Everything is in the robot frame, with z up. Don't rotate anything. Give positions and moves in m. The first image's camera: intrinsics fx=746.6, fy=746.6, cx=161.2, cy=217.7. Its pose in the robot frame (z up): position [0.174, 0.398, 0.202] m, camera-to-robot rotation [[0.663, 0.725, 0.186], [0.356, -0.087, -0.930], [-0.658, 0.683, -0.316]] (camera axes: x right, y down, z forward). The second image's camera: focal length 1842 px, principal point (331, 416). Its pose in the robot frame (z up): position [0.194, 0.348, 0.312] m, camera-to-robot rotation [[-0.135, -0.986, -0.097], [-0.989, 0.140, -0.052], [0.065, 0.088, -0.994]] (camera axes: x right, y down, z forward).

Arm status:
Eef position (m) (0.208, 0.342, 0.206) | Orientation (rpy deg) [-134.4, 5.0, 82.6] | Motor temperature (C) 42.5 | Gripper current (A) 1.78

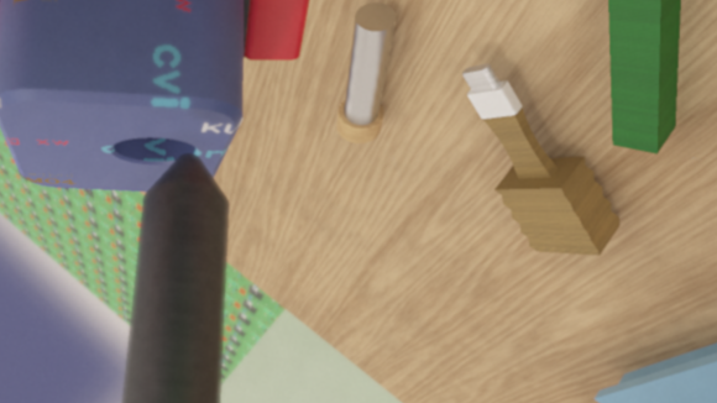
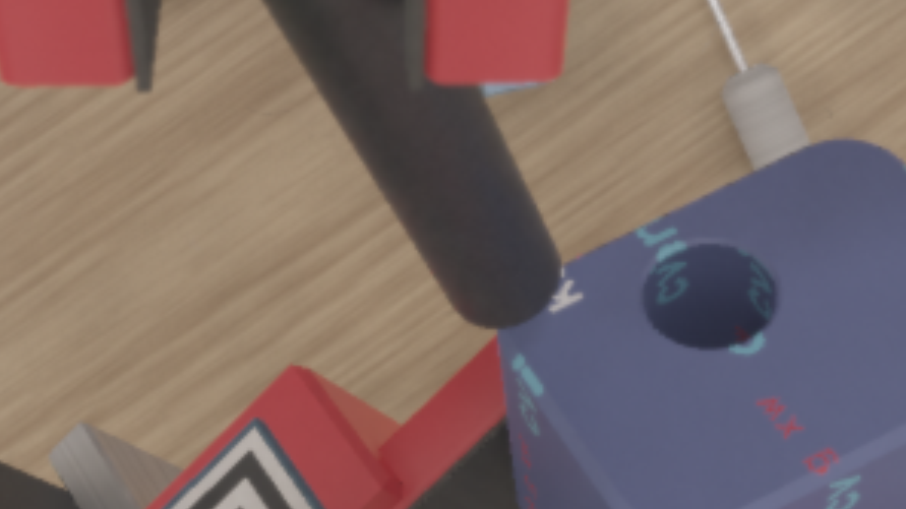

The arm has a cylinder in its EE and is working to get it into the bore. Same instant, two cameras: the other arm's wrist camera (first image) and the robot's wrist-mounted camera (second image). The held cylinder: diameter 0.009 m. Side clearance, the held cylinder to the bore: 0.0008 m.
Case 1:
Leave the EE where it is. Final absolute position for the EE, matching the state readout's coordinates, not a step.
(0.208, 0.342, 0.206)
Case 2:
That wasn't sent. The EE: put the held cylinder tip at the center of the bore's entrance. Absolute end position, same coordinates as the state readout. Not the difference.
(0.207, 0.326, 0.202)
